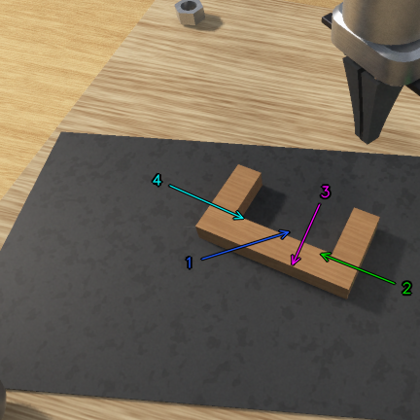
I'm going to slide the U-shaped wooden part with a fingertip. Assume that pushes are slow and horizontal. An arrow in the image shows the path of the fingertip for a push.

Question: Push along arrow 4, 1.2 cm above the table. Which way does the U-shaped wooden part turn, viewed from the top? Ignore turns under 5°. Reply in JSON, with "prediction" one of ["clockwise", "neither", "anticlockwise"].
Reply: {"prediction": "neither"}
